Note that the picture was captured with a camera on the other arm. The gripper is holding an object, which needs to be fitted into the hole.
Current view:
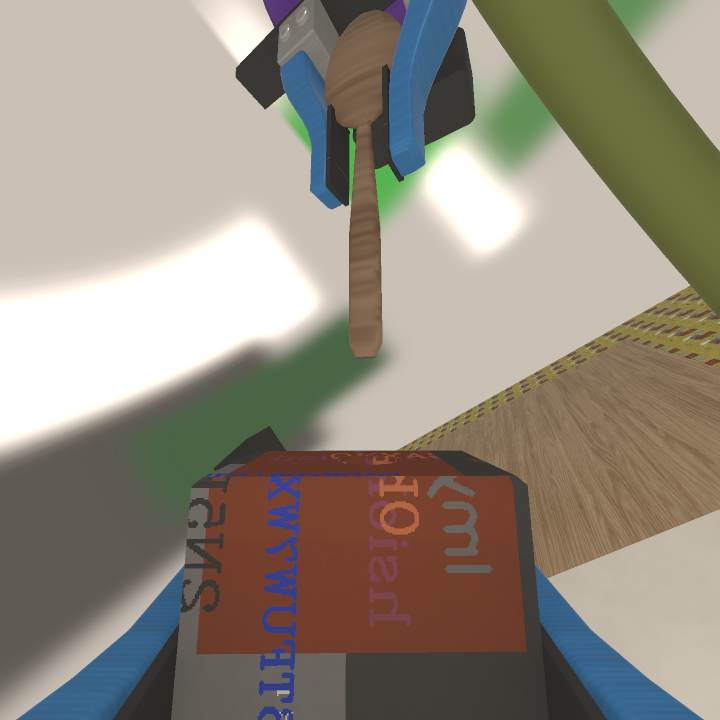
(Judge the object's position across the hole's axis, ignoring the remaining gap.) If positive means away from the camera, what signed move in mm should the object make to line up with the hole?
-19 mm

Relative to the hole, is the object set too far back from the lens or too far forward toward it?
Too far back from the lens, 19 mm.

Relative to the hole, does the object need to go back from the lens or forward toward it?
Forward toward the lens, 19 mm.
